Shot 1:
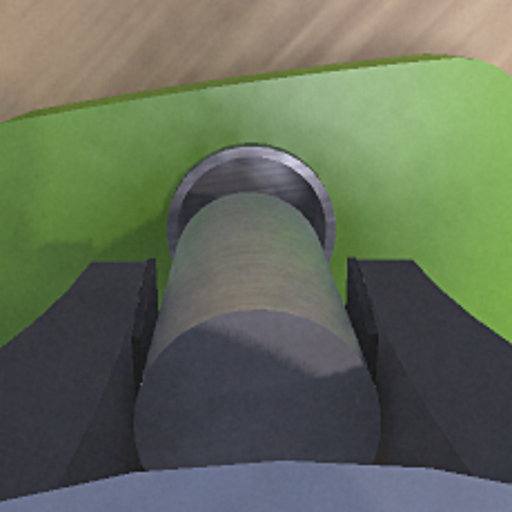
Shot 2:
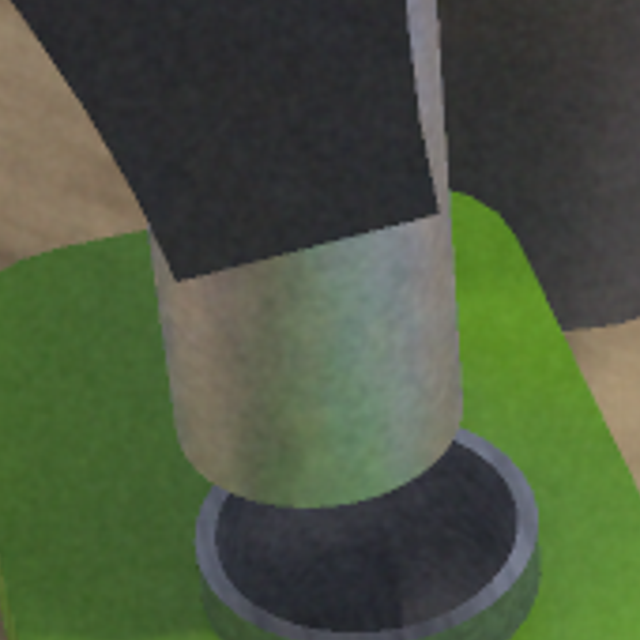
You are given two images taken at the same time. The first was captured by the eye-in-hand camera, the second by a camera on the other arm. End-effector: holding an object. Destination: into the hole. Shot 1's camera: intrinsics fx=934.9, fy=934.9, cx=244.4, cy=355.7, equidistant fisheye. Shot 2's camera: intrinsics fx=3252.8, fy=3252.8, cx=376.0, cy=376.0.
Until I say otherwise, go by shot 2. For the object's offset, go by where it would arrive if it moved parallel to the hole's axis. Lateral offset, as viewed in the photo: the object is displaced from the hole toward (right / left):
Left
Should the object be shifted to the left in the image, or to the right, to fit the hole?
It should be shifted to the right.
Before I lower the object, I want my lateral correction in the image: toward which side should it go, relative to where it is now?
The right.
